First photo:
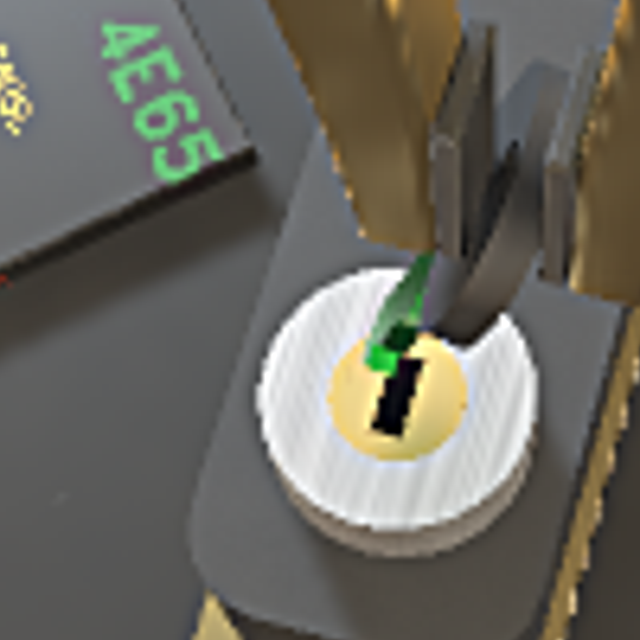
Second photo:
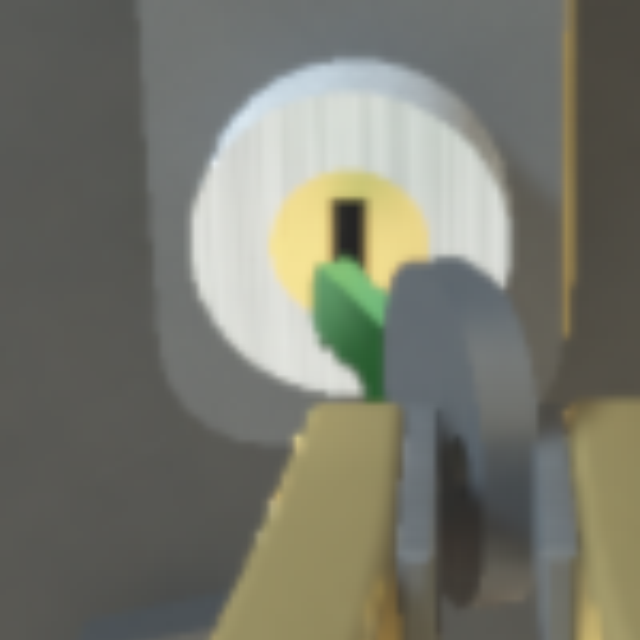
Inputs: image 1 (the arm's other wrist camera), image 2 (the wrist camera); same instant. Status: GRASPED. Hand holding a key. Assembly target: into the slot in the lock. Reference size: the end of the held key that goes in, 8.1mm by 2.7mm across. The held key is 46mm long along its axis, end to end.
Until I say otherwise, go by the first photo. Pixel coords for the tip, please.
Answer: [377, 352]

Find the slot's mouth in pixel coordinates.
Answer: [397, 395]

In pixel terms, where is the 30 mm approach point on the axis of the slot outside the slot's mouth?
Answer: [380, 284]

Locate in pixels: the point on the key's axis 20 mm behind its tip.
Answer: [441, 275]

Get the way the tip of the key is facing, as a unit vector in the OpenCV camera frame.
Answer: [-0.33, 0.20, 0.92]

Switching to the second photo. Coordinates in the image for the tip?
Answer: [325, 301]

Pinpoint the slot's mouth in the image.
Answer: [349, 247]

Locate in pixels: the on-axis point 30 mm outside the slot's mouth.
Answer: [326, 380]

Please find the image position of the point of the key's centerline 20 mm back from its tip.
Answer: [393, 367]

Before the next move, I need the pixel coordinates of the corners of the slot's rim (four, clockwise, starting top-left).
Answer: [328, 199], [367, 198], [370, 293], [332, 294]

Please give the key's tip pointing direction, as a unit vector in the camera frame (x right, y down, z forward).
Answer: [-0.38, -0.31, 0.87]

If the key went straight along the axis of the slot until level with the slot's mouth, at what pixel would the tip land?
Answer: [335, 250]

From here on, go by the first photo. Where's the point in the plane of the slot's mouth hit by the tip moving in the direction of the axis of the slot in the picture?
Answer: [384, 394]

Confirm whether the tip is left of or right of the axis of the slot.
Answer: Left

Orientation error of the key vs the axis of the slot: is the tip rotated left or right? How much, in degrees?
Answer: 19° left

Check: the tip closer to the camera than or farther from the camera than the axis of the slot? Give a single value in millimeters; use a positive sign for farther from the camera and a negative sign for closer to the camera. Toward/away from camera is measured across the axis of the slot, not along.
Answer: +0.3

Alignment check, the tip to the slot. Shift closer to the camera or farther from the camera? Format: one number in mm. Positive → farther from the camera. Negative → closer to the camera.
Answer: -0.3

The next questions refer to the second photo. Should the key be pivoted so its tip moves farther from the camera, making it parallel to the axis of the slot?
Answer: No

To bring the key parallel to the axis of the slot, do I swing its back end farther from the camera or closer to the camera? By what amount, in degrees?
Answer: 9° farther
